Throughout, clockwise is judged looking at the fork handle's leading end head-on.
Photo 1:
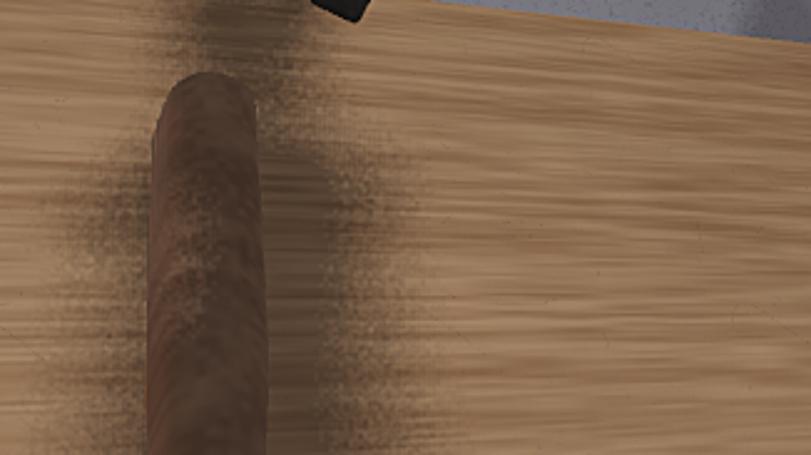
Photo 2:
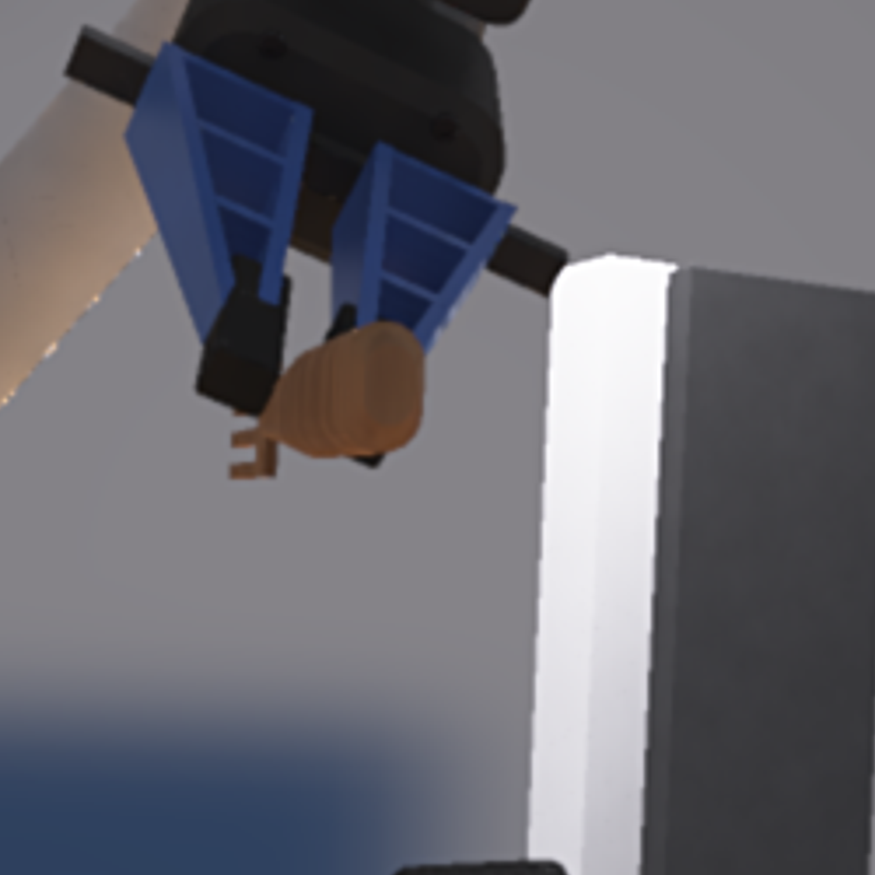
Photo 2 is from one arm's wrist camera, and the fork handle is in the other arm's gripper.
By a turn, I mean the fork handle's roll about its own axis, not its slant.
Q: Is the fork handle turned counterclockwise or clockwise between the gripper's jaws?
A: Counterclockwise
